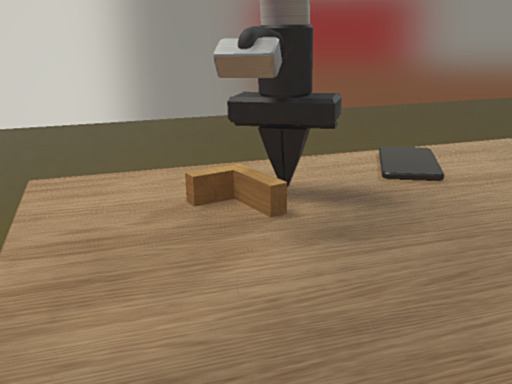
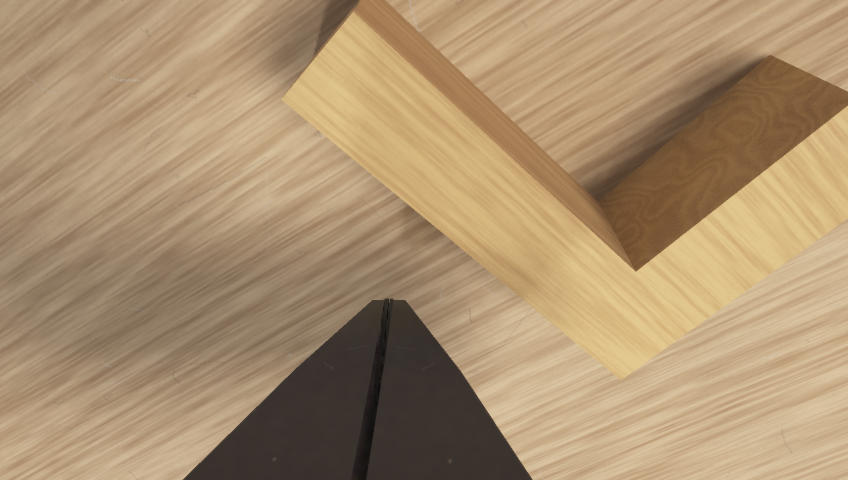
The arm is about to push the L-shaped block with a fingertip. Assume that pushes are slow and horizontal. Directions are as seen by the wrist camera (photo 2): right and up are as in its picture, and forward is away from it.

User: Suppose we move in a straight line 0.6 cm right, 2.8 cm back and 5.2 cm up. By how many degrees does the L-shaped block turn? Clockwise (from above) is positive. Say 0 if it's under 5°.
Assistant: 27

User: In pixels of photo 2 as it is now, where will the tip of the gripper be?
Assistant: (412, 63)

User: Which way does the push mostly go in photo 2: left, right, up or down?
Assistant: up

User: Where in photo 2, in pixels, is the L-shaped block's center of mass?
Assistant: (579, 188)

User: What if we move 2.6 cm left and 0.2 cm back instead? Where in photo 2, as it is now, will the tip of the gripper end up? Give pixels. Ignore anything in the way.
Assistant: (280, 311)

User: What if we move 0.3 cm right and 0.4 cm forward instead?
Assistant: (402, 308)

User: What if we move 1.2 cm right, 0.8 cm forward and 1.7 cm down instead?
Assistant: (436, 375)

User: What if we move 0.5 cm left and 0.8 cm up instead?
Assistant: (370, 277)
